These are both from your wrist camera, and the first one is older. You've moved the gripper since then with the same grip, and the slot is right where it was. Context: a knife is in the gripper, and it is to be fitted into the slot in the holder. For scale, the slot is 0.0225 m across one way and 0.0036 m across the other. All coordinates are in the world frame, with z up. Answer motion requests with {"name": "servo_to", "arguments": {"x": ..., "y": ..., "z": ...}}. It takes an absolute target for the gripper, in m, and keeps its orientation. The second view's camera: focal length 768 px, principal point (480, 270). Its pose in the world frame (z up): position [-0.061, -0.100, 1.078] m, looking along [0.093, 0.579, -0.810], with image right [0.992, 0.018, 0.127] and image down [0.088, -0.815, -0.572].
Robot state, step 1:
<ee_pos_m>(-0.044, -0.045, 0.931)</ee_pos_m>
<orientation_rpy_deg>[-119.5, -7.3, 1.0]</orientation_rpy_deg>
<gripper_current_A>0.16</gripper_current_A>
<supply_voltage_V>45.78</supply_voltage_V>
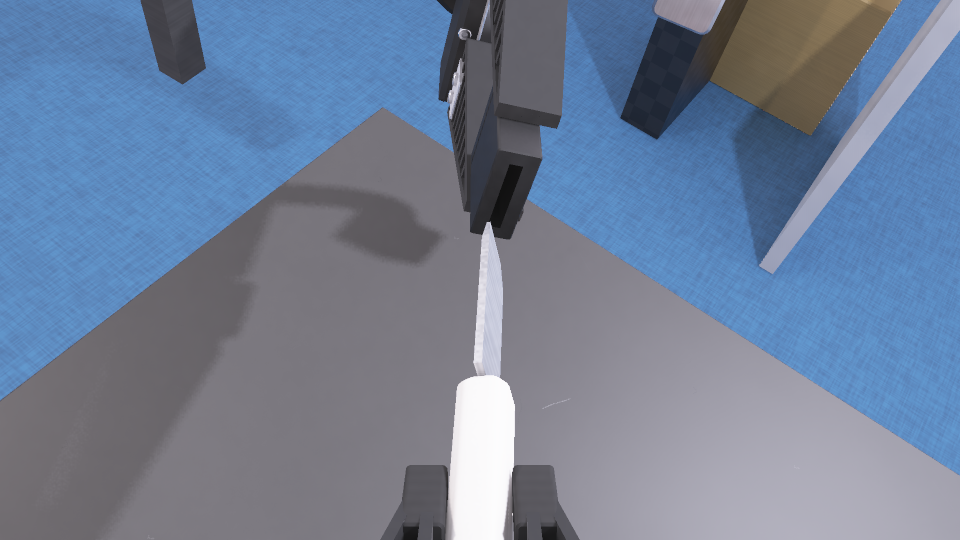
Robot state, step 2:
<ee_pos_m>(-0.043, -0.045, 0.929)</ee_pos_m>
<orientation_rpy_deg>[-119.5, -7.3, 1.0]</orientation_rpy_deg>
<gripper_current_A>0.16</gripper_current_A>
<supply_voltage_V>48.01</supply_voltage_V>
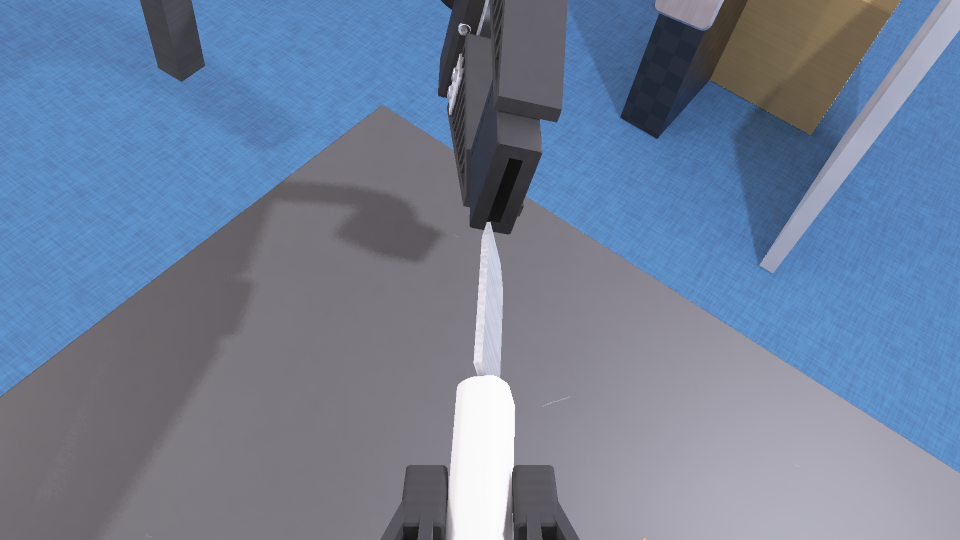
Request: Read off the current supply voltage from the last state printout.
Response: 48.01 V

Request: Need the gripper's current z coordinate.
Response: 0.929

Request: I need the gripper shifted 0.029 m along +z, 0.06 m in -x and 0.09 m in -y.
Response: {"name": "servo_to", "arguments": {"x": -0.103, "y": -0.135, "z": 0.958}}

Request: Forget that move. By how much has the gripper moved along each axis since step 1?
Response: (0.001, 0.000, -0.002)
